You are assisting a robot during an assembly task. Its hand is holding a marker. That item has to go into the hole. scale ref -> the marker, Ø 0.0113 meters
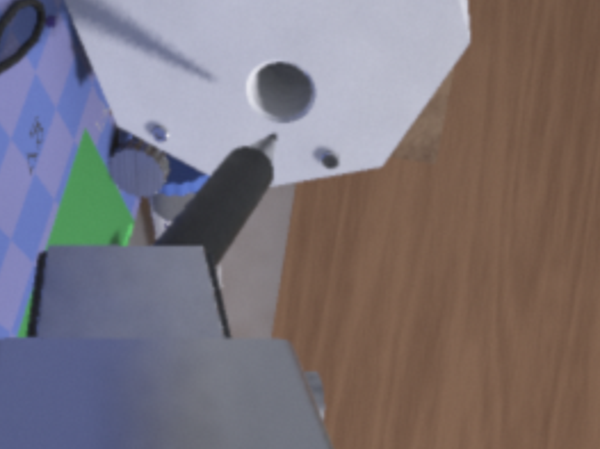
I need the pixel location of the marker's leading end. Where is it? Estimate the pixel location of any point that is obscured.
[275, 134]

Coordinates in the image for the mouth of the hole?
[280, 91]

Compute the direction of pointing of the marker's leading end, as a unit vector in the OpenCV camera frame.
[0.42, -0.34, 0.84]

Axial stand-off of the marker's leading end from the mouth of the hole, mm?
10.2 mm

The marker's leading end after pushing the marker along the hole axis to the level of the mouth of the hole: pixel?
[282, 116]

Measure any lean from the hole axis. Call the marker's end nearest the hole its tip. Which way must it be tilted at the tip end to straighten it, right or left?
left

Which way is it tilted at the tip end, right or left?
right

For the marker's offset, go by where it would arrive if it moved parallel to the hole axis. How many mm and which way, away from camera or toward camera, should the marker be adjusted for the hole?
6.2 mm toward the camera.

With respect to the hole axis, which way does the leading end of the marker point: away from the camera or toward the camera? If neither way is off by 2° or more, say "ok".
away
